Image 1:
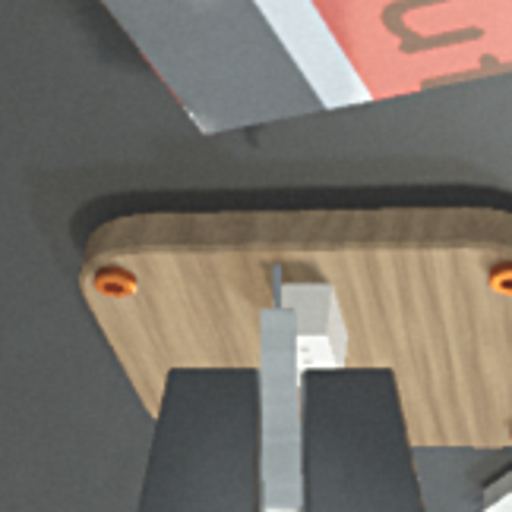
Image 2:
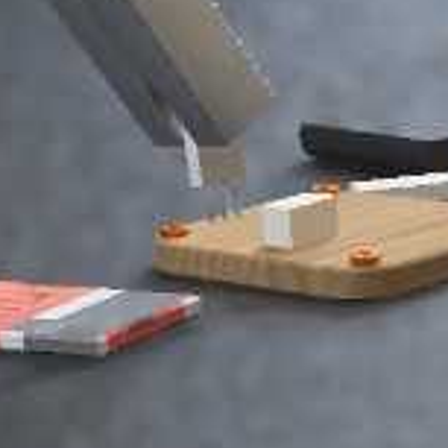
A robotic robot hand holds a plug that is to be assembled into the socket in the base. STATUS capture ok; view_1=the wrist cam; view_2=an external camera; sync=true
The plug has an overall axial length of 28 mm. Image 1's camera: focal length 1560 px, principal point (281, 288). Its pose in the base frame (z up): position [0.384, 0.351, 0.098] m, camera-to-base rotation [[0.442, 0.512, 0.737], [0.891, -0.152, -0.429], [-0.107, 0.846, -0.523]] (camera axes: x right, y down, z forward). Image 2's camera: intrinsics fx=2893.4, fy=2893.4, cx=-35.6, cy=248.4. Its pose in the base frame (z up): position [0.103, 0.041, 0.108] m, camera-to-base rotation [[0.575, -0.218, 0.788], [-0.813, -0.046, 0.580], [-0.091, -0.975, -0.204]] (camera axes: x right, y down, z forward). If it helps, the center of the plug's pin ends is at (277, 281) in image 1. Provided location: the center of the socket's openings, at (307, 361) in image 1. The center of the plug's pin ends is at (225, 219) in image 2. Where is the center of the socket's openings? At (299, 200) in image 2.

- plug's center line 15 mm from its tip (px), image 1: (280, 408)
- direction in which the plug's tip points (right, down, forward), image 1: [-0.02, -0.84, 0.54]
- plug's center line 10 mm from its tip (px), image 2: (215, 159)
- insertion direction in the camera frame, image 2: [0.09, 0.97, 0.20]
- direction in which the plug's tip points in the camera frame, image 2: [0.16, 0.98, 0.10]
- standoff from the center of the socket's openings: 0.2 mm
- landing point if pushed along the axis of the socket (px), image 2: (225, 220)
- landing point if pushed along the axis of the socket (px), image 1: (277, 279)

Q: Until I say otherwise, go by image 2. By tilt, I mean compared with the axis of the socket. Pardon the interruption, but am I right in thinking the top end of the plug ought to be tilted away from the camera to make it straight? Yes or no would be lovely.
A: No

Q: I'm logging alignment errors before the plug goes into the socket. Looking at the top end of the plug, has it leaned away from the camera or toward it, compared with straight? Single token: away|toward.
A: away

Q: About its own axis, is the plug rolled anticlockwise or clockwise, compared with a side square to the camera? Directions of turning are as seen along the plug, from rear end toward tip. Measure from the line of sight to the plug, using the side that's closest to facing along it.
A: anticlockwise

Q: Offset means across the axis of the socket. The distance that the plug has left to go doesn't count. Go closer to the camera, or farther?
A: Farther.

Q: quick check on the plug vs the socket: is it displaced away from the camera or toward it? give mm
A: toward the camera, 12.2 mm

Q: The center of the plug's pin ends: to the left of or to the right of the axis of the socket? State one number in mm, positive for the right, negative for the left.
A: -12.4

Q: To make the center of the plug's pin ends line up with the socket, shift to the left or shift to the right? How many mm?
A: 12.4 mm right
